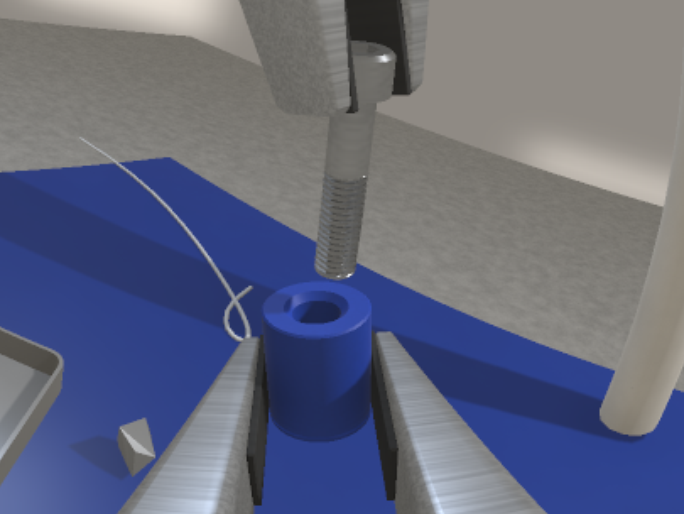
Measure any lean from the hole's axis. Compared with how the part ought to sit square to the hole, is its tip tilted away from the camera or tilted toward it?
Away from the camera
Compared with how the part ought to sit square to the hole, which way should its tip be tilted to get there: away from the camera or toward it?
Toward it
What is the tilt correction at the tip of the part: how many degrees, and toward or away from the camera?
5.8° toward the camera
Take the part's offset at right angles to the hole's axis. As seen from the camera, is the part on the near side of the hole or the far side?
far
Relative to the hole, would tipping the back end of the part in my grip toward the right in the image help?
No
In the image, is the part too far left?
No
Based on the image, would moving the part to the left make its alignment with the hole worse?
No
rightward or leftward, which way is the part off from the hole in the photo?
rightward
